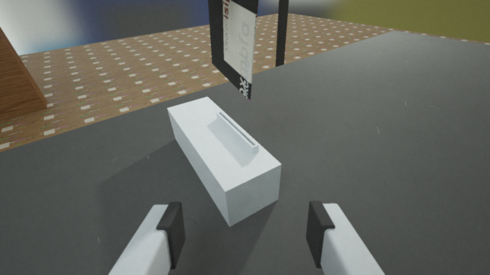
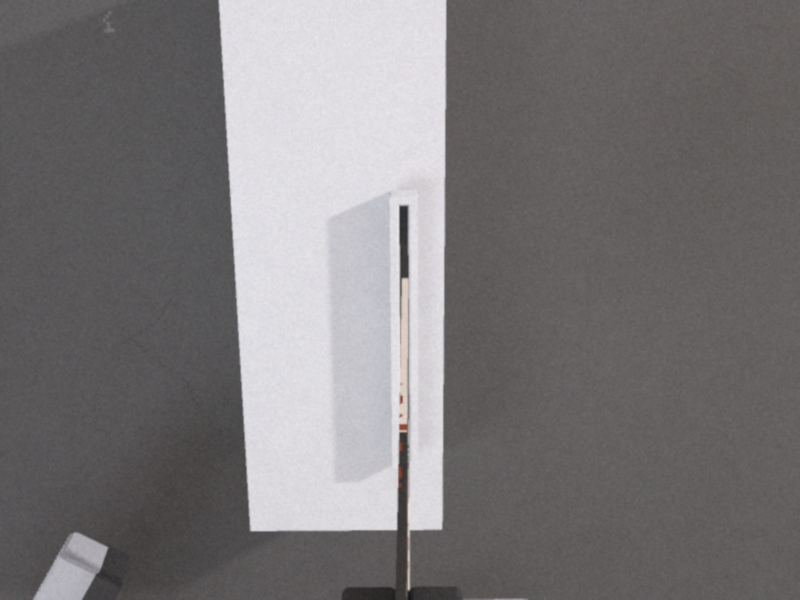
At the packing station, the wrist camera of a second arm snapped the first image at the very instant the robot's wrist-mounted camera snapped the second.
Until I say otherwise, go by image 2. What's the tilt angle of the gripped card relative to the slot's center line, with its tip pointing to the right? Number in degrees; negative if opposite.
+1
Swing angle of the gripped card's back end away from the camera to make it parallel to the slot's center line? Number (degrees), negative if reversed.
-10
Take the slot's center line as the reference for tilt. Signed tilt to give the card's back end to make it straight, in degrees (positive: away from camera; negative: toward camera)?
-10°
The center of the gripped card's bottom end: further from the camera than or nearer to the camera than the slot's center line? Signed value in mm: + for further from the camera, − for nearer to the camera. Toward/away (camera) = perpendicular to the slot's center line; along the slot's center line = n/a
-4.4
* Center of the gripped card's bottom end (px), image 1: (229, 80)
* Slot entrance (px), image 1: (235, 126)
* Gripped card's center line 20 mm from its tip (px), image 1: (229, 52)
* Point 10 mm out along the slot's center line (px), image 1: (234, 116)
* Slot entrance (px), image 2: (404, 338)
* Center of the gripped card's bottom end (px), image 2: (406, 390)
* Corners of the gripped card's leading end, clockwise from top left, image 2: (402, 250), (408, 250), (409, 511), (404, 511)
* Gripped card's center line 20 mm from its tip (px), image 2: (405, 463)
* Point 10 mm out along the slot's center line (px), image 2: (404, 356)
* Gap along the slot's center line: 37.4 mm
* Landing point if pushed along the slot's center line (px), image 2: (405, 317)
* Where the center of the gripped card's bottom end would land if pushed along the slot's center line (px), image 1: (232, 124)
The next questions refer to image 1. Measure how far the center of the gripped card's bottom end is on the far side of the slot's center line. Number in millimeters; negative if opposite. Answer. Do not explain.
+4.0
